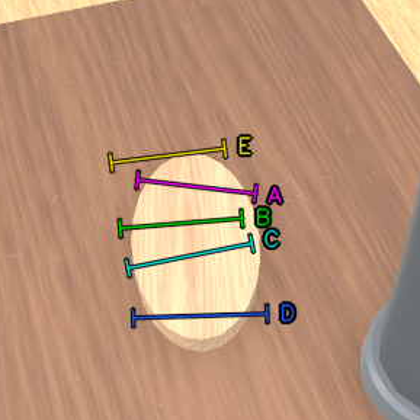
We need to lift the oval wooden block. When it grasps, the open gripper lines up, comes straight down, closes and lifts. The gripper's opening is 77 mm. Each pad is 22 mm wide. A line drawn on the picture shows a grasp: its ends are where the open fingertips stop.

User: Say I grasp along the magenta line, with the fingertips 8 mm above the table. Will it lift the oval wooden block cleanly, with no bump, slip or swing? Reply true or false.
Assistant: true
